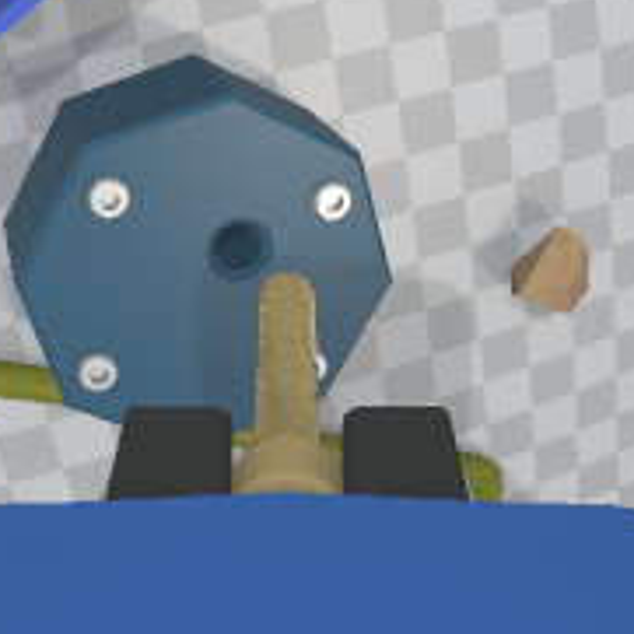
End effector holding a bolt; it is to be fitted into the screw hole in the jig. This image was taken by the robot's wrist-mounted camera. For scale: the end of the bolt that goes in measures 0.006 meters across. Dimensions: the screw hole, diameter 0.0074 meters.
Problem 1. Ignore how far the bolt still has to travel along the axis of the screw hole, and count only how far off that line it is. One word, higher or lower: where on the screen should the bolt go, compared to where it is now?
lower

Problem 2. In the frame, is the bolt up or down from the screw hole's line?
It's up from the line in the frame.

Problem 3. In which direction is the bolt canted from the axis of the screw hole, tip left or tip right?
Right
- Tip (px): (287, 296)
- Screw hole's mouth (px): (240, 250)
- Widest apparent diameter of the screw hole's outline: 50 px
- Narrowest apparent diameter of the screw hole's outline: 45 px
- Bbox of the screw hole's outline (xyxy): [215, 226, 264, 273]
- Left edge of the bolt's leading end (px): (260, 295)
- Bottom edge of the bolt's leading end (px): (287, 319)
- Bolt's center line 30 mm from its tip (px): (287, 453)
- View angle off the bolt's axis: 27 deg
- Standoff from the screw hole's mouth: 40 mm
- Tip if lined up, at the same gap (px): (328, 379)
